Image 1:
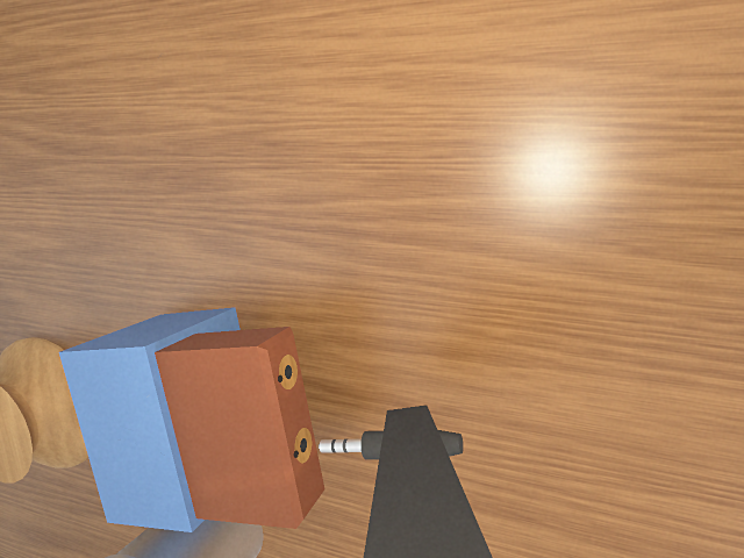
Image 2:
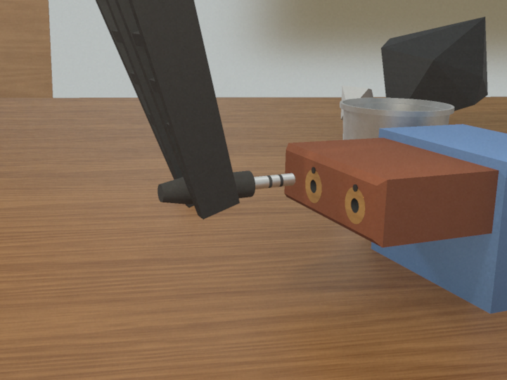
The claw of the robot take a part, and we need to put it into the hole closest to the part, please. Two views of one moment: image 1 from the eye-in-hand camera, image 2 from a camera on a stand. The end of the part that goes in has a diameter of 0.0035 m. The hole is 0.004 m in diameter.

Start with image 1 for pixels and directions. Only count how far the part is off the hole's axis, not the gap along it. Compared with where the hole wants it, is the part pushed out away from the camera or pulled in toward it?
Pulled in
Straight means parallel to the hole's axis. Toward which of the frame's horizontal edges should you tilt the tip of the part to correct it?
Toward the top edge
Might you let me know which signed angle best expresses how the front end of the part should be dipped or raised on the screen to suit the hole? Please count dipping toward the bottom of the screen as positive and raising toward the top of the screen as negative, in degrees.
-2°
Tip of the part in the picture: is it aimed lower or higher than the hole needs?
lower
